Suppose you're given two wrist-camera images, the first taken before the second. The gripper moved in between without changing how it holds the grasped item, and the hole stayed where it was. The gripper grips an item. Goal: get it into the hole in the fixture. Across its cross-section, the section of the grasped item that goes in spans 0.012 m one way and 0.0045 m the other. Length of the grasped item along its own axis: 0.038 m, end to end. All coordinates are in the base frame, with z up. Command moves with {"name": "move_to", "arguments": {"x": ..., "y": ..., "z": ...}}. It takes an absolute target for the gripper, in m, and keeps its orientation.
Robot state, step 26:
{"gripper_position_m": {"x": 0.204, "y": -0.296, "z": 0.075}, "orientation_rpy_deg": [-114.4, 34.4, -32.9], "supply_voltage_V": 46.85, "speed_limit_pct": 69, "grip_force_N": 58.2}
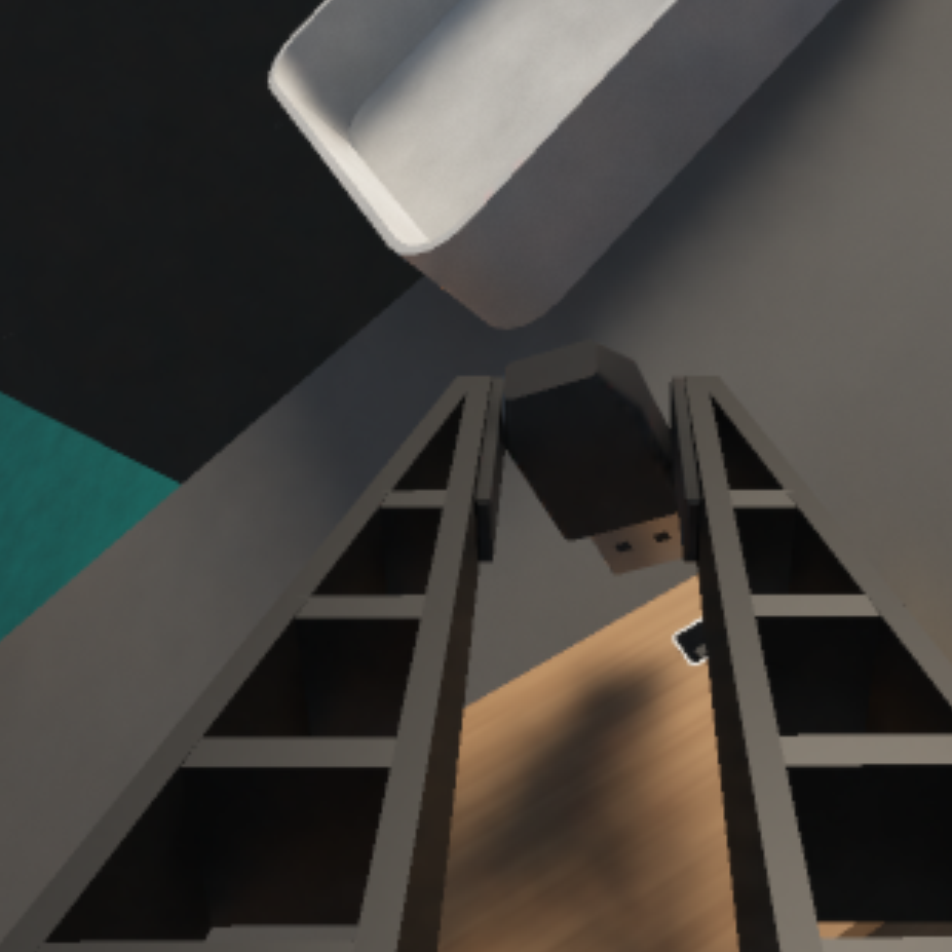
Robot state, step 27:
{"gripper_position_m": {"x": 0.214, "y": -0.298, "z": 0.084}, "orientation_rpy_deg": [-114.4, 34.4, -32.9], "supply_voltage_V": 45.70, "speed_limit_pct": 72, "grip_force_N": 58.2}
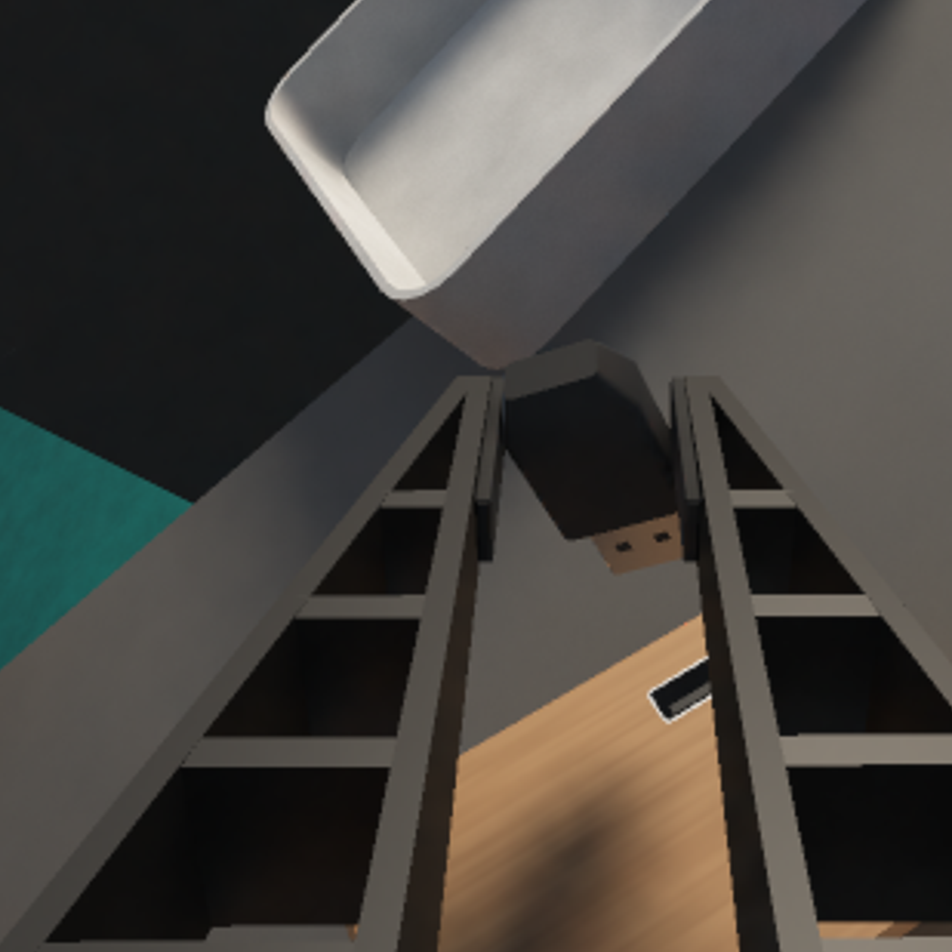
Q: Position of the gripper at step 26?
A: {"x": 0.204, "y": -0.296, "z": 0.075}
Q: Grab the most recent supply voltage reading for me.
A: 45.70 V
